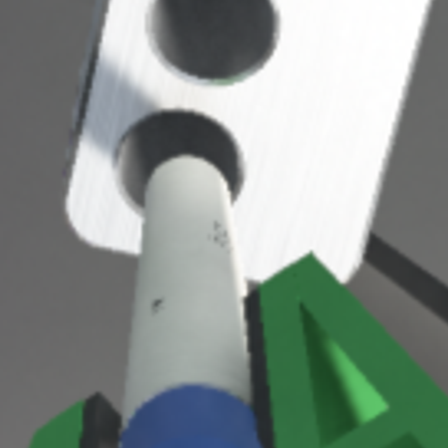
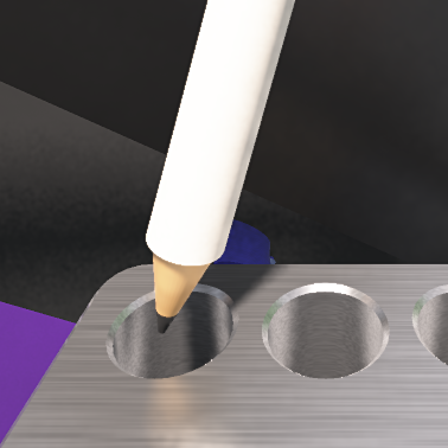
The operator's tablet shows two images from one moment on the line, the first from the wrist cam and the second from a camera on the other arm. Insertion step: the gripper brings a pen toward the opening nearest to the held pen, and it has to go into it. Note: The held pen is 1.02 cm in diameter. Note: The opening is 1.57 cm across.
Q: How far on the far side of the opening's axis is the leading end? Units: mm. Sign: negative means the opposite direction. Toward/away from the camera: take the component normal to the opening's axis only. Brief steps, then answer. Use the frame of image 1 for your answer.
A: Image 1: leading end at (186, 181), opening at (178, 169)
Image 2: leading end at (161, 330), opening at (174, 325)
Let g be the gap along the axis, d the offset away from image 1's camera, and s the offset to the right in image 1
s ≈ 1.0 mm
In image 1 it looks 1.5 mm out along the axis: 0.42 g + 0.91 d = 1.5
In image 2 it looks -0.3 mm out along the axis: 0.78 g + 0.07 d - 0.62 s = -0.3
Solving: g = 0.3 mm, d = 1.5 mm
Final answer: 1.5
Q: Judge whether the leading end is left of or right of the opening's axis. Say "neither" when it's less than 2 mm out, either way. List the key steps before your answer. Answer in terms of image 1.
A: Leading end at (186, 181), opening at (178, 169)
Gap along the axis ≈ 0.3 mm
Pushed straight in, it lands at (186, 180)
Its miss has a component of 7.7 px right
Scale that way ≈ 7.74 px/mm
Offset = 7.7 / 7.74 = 1.0 mm
Final answer: neither
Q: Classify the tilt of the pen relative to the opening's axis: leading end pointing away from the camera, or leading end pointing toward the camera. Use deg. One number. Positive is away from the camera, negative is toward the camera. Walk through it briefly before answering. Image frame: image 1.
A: Leading end at (186, 181)
50 mm back along its center line: (189, 259)
If it were straight, that would be at (185, 393)
The difference has a component of 123.3 px toward the camera
At about 8.75 px/mm, that's 123.3 / 8.75 = 14.1 mm
Its back end leans asin(14.1 / 50) = 16° that way, so its leading end points away from the camera
Final answer: 16
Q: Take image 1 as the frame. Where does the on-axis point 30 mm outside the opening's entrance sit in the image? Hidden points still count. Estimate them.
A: (177, 282)
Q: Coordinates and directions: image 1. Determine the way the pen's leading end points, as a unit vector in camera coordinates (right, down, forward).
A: [0.12, 0.02, 0.99]
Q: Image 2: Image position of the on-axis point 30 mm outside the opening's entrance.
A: (163, 114)
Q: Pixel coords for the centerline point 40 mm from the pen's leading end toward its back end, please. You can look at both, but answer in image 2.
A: (239, 45)
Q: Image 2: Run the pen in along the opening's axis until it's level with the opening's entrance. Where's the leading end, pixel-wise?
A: (161, 332)
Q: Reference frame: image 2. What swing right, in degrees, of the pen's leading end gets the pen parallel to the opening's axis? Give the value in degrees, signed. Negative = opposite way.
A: 16
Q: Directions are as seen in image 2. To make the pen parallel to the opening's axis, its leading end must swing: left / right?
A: Right
